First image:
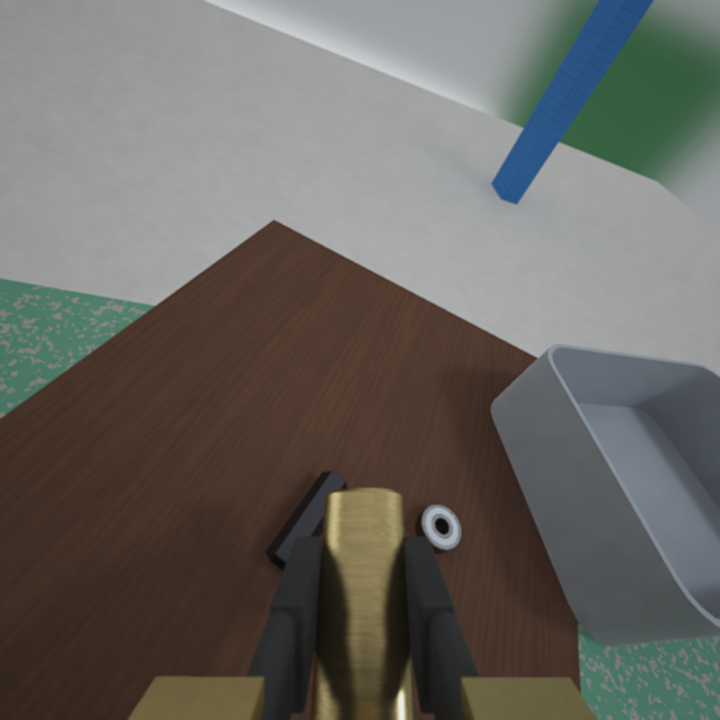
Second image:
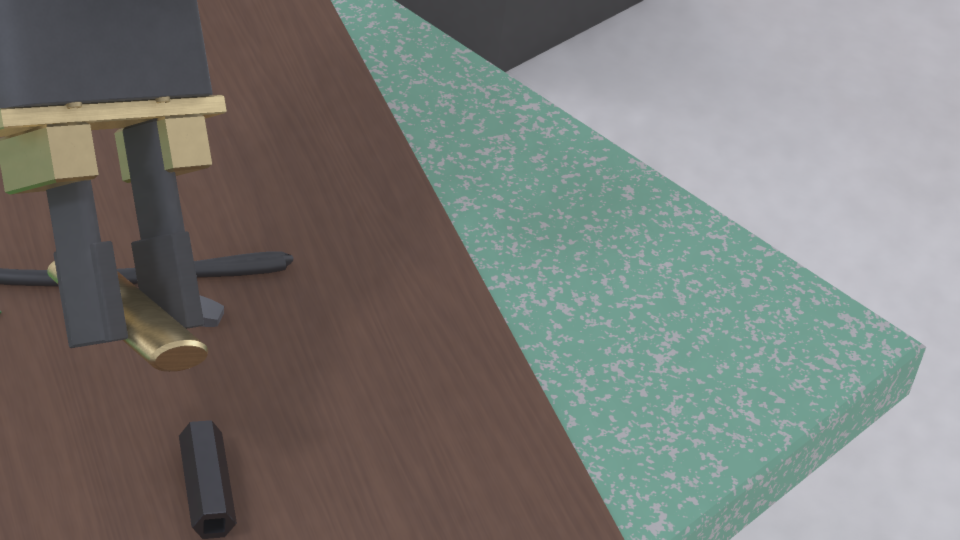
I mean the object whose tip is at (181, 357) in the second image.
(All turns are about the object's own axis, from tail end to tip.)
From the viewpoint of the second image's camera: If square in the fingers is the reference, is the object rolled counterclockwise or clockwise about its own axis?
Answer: clockwise

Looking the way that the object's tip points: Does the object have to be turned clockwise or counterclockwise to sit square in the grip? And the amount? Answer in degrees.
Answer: clockwise, 6 degrees

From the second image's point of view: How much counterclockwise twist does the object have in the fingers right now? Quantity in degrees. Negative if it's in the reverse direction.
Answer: -6

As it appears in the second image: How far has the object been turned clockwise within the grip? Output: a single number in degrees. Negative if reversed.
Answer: 6

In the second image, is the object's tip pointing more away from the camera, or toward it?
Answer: toward
